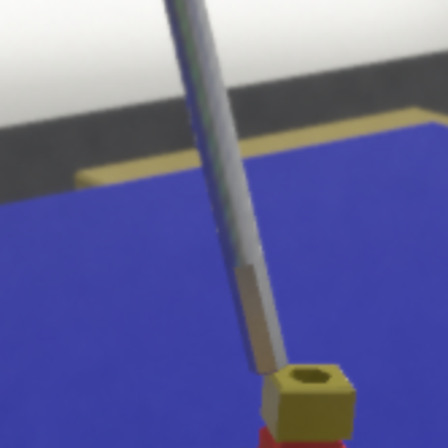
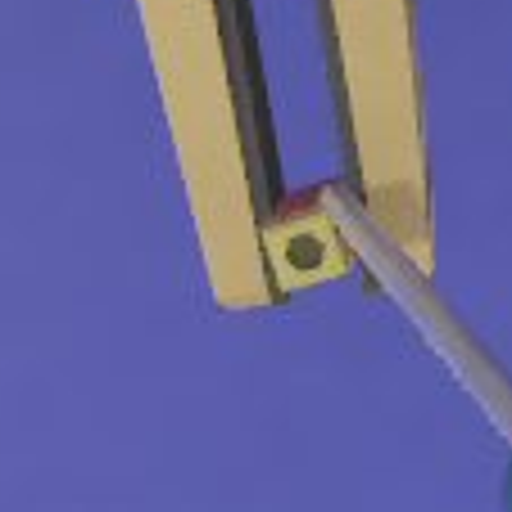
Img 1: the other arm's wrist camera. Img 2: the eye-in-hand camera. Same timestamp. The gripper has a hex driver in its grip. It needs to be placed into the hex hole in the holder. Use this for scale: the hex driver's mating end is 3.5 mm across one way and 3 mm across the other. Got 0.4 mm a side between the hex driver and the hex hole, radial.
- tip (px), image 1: (269, 370)
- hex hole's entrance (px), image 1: (309, 375)
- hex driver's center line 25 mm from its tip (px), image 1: (205, 92)
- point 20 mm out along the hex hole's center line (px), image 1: (327, 163)
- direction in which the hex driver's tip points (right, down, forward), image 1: [0.23, 0.93, 0.27]
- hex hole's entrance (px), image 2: (305, 252)
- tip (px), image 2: (334, 197)
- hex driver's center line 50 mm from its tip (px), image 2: (459, 345)
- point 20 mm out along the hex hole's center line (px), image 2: (283, 294)
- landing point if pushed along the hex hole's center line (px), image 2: (337, 193)
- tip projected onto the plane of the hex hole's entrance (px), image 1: (267, 395)
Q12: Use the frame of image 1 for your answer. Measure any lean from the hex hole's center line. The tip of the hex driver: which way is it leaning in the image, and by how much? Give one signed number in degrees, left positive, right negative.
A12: -17°
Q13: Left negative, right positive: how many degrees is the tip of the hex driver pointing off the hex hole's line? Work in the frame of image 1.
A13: 17°
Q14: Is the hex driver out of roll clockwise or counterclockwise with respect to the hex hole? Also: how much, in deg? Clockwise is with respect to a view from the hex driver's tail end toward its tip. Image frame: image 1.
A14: Unclear from this view: probably between 27° clockwise and 5° counterclockwise. I'd look again from closer, or from another side.
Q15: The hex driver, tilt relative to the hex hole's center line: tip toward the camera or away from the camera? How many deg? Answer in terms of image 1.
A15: toward, 5°
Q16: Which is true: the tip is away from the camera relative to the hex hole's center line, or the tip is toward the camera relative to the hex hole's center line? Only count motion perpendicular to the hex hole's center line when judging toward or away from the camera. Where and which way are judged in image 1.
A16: toward
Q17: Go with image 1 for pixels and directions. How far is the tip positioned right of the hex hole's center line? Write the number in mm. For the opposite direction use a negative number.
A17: -3.7
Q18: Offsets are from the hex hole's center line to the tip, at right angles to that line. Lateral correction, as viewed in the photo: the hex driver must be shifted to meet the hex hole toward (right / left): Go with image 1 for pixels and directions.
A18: Right
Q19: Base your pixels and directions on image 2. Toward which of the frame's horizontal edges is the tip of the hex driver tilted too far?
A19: Toward the top edge
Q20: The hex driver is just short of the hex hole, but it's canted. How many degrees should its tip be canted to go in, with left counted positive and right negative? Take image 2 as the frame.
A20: -17°
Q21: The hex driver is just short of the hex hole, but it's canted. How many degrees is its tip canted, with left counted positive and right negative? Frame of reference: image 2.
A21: +17°
